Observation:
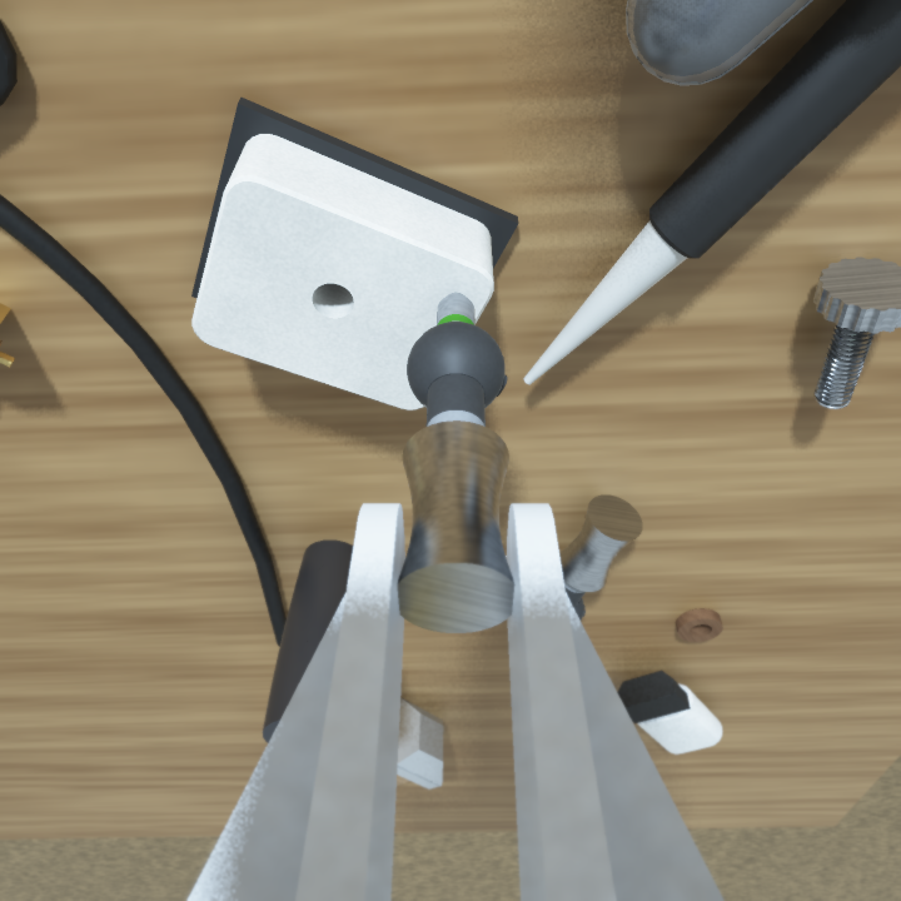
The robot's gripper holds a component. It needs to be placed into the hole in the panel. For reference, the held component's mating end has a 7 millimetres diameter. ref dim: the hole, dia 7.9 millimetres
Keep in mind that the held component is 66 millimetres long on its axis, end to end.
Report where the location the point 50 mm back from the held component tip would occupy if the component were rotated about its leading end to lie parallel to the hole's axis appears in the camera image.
(455, 503)
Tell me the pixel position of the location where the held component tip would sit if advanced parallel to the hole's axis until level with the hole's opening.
(455, 301)
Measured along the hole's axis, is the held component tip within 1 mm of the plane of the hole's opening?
yes
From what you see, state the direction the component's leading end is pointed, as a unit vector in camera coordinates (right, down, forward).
[0.00, -0.71, 0.70]
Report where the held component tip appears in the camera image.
(455, 302)
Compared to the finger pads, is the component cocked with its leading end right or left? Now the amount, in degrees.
0°
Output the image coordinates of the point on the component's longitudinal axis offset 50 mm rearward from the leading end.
(455, 503)
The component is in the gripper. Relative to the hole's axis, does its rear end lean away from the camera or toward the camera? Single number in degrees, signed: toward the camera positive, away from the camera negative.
0
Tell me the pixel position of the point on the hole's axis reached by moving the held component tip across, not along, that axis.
(333, 301)
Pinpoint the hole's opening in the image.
(333, 301)
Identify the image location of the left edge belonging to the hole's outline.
(312, 298)
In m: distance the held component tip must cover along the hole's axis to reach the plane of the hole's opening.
0.000 m
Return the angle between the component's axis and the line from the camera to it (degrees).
34°
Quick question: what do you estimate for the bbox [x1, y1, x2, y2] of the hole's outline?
[312, 283, 353, 318]
